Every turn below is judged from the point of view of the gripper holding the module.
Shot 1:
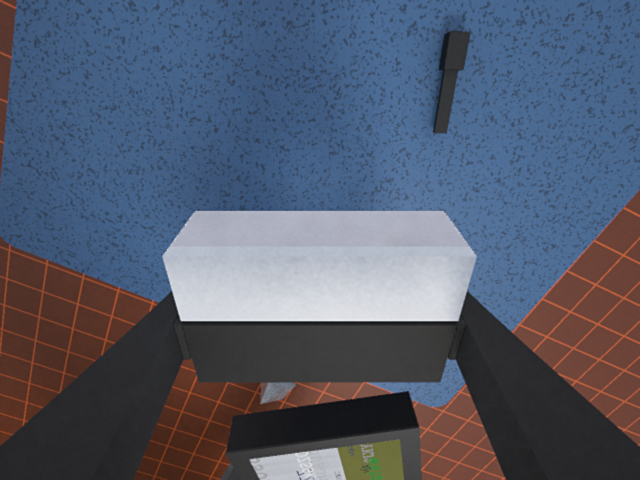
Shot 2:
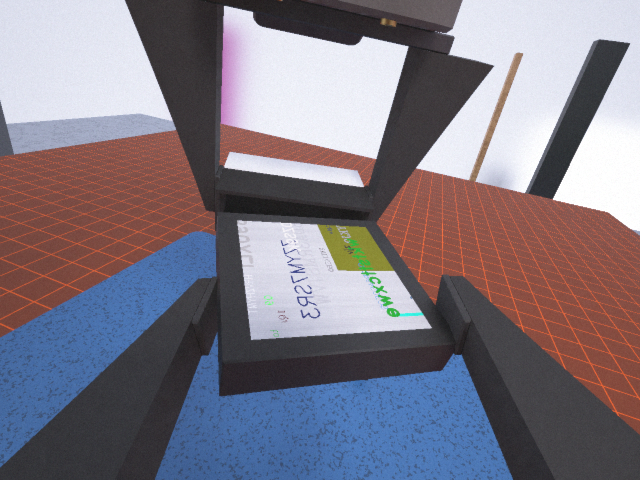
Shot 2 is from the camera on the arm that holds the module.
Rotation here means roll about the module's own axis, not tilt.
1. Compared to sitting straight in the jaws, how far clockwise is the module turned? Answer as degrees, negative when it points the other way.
15
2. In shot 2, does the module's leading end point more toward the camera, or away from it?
away
